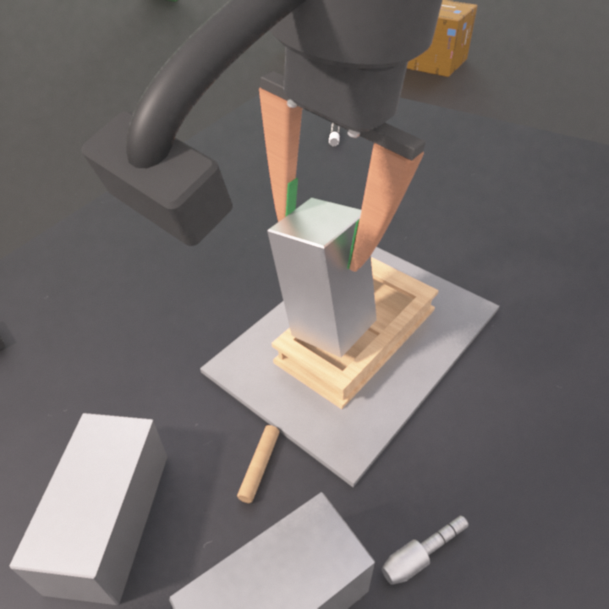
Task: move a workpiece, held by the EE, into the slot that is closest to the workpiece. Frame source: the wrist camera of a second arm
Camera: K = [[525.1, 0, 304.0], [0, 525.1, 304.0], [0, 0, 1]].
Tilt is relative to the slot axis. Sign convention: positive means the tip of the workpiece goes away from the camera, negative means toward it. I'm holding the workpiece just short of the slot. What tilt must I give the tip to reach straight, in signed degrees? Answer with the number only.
5
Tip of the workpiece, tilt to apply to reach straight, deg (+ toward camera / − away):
-5°
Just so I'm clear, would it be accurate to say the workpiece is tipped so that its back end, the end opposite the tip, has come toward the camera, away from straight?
No
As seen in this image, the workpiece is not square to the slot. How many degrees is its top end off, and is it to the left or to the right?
8 degrees, to the left
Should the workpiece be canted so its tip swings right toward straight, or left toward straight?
Left
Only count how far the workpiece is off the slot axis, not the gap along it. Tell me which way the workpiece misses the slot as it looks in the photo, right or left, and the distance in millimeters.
Left, 1.8 millimeters
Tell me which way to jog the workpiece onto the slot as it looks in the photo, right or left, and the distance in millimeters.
Right, 1.8 millimeters
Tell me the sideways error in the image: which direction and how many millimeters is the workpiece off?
Left, 1.8 mm
